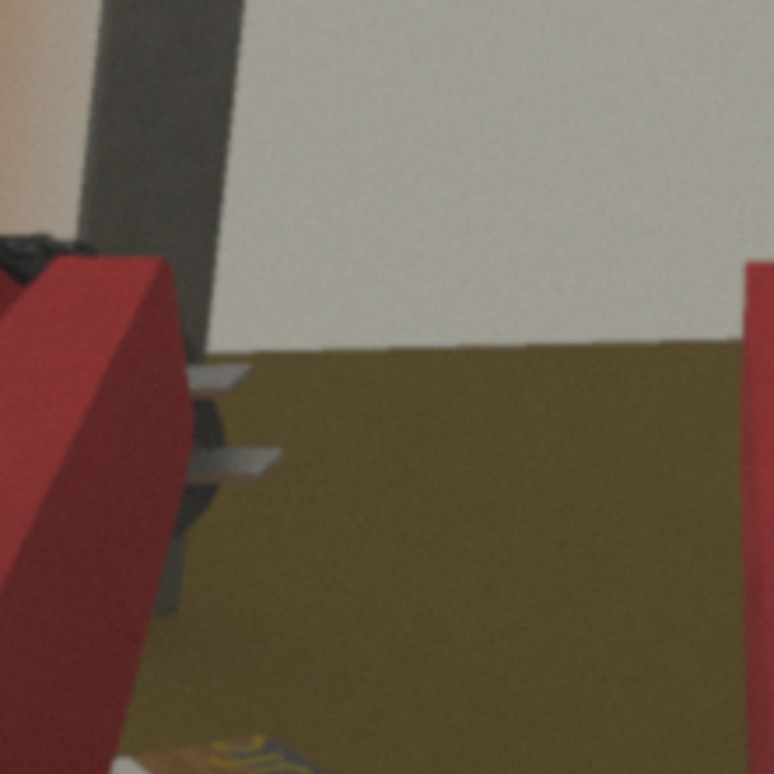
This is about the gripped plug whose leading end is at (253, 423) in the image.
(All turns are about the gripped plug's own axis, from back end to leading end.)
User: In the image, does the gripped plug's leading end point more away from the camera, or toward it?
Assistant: toward
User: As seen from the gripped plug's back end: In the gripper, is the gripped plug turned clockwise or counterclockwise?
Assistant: clockwise
